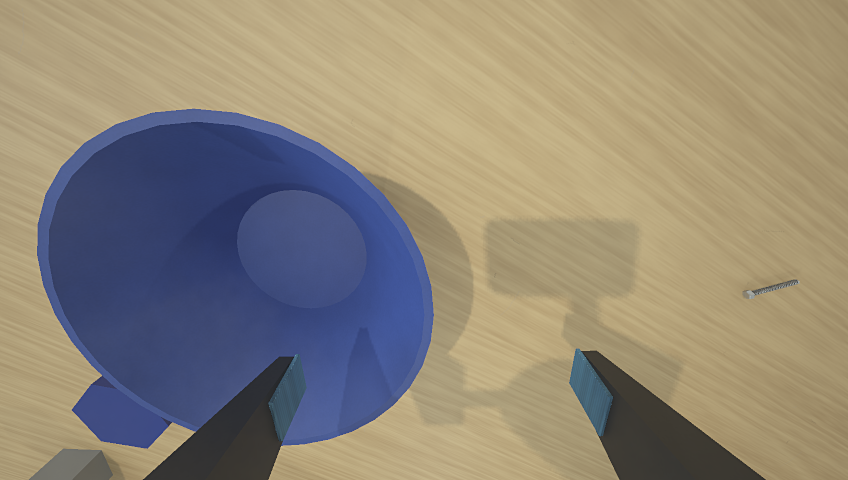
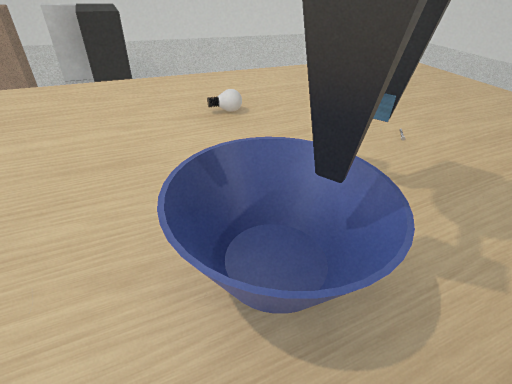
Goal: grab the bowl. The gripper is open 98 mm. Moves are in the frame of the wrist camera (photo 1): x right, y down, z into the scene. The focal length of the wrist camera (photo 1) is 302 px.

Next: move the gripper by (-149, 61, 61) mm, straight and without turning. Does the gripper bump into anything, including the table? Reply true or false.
true
